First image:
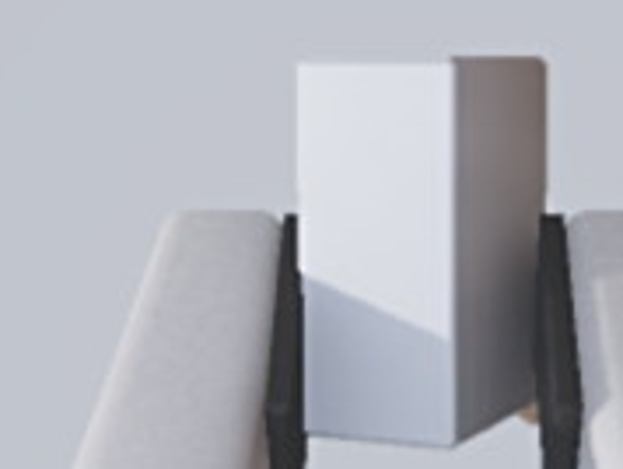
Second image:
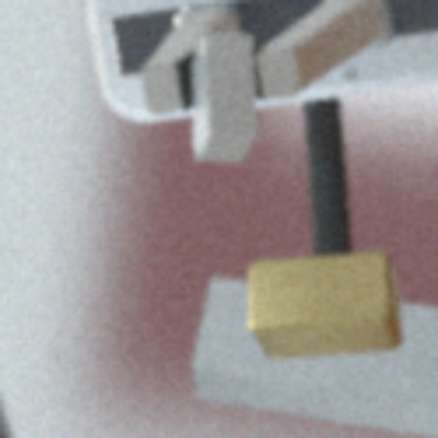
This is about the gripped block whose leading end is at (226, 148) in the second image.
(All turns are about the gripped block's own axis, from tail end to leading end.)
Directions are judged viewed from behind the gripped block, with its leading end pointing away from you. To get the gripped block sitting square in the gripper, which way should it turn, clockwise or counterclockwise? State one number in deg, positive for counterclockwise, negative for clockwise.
-24

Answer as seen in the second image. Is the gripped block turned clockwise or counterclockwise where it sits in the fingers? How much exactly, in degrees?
Clockwise, 24°

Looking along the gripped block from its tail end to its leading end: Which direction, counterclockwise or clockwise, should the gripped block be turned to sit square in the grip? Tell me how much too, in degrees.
Clockwise, 24°
